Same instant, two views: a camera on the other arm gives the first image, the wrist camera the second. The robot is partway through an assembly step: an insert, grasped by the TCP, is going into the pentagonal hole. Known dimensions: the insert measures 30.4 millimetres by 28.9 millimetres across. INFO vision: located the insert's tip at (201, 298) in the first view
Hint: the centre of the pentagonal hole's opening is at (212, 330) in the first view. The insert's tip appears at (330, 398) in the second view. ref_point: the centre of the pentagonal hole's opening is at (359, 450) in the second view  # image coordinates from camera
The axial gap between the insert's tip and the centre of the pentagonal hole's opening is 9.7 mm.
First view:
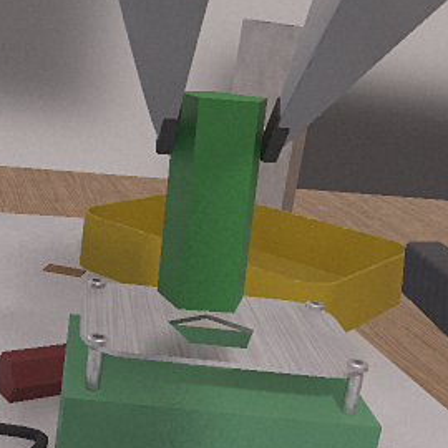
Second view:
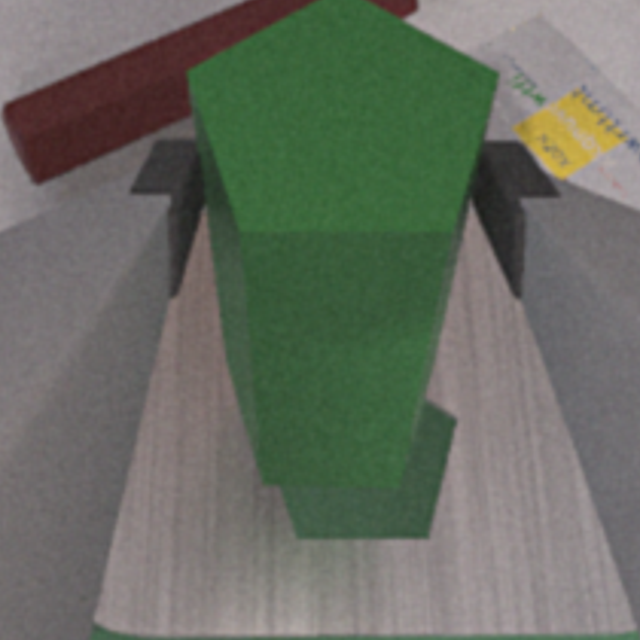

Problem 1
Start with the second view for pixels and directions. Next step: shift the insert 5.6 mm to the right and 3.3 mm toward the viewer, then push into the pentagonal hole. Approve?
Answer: Not yet. Tilt the insert's upper end 2 deg to the right, pivoting on its tip. Then make that move, and guide it straight in.
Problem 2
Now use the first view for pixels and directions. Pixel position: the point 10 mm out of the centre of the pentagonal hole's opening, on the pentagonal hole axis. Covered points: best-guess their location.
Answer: (217, 303)
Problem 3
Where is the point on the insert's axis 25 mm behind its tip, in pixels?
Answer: (209, 228)
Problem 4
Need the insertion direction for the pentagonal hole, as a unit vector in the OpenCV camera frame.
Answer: [-0.12, 0.95, 0.28]
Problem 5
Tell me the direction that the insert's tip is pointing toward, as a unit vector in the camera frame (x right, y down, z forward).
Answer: [-0.08, 0.96, 0.26]
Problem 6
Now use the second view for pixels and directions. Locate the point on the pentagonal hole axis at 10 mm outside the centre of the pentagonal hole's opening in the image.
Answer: (365, 427)
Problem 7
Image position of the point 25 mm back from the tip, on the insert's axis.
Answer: (334, 321)
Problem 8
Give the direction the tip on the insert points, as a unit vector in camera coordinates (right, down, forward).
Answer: [0.00, 0.57, 0.82]
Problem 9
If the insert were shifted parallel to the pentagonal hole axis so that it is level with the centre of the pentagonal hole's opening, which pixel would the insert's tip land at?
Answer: (326, 421)
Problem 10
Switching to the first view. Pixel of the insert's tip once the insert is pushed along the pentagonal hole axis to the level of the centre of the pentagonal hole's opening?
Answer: (197, 324)
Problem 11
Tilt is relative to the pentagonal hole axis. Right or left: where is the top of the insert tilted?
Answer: left
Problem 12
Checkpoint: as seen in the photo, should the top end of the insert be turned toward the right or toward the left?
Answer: right
